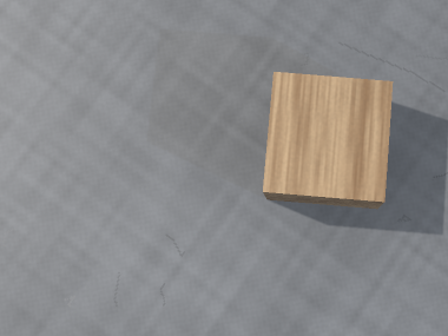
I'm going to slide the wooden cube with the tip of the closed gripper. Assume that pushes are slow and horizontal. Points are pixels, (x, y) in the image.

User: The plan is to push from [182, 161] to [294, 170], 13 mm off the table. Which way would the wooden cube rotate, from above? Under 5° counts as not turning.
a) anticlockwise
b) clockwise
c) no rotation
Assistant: a
